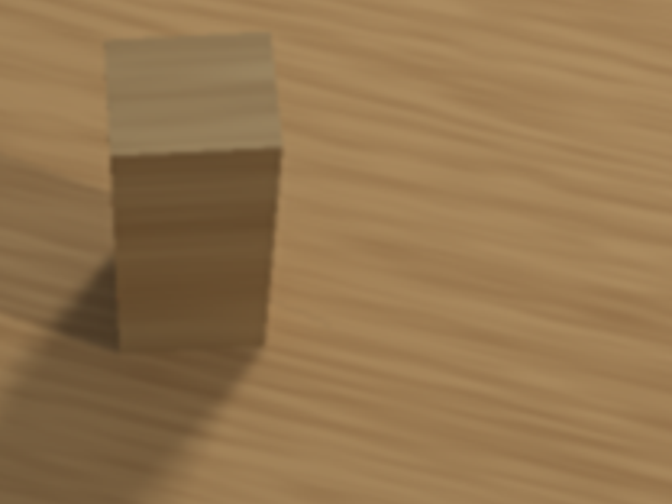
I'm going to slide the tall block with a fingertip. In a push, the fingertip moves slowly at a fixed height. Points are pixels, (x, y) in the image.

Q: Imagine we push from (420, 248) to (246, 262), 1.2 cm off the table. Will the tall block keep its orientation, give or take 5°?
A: Yes.
